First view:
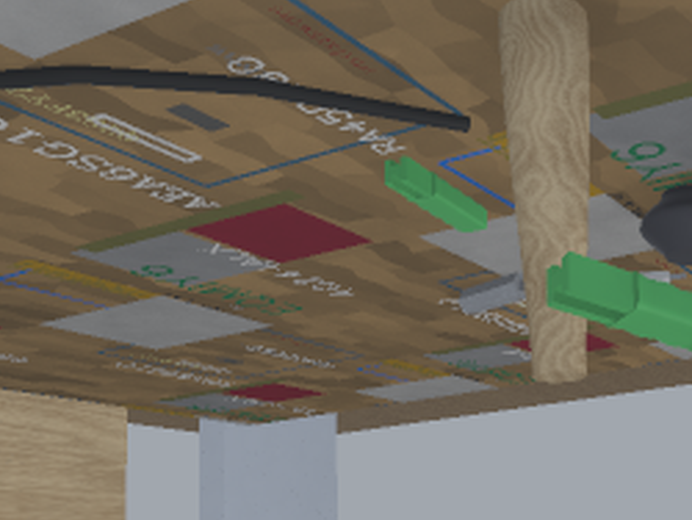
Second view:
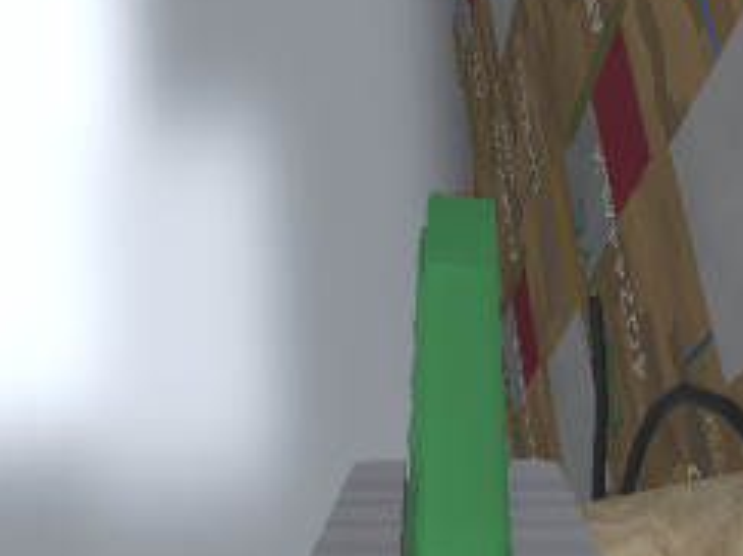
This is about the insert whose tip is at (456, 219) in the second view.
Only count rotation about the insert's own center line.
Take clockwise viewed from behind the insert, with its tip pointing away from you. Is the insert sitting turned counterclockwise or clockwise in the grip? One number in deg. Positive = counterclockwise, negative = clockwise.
-11.0
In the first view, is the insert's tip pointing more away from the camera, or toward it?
toward
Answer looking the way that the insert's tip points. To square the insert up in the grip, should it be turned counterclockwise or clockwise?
counterclockwise
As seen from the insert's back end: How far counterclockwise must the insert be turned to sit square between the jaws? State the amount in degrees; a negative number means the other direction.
11.0
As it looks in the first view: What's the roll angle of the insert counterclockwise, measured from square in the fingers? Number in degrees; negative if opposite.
11.0
